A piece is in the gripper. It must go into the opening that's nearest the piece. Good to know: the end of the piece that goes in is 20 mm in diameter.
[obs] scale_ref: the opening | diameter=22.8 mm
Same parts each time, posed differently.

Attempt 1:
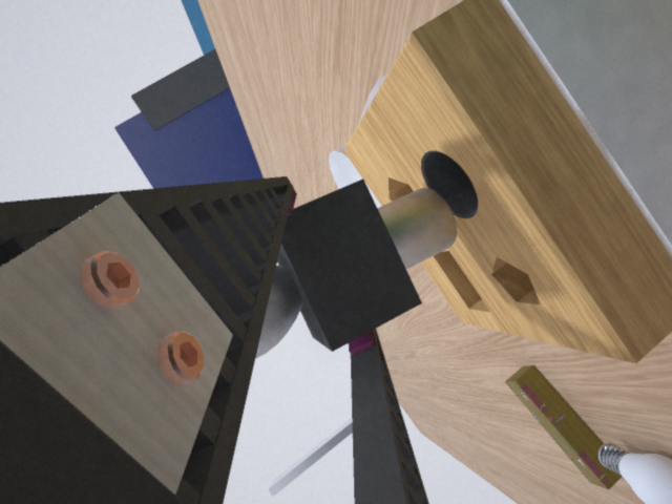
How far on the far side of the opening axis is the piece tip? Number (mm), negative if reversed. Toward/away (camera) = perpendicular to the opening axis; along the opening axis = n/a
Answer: 1.5
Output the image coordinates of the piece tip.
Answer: (435, 217)

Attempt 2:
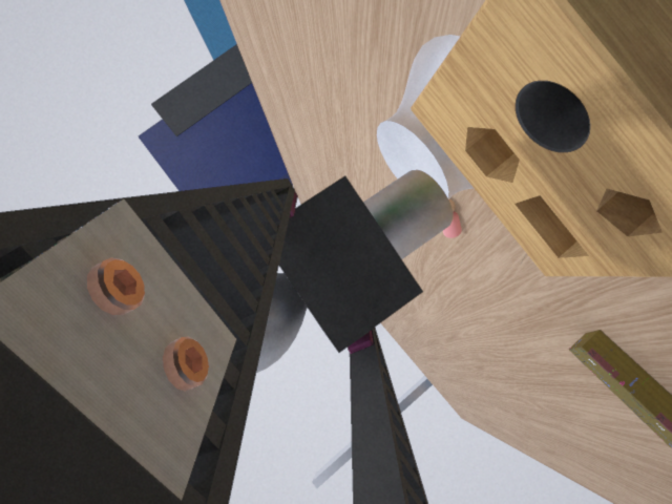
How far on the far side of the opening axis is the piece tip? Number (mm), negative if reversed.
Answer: 5.5
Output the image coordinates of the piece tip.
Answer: (430, 197)

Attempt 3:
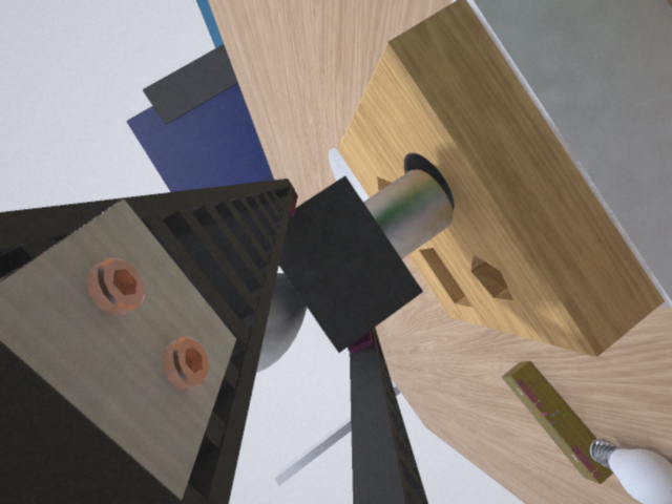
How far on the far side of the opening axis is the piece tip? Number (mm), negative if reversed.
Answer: -9.0
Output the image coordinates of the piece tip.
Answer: (430, 197)
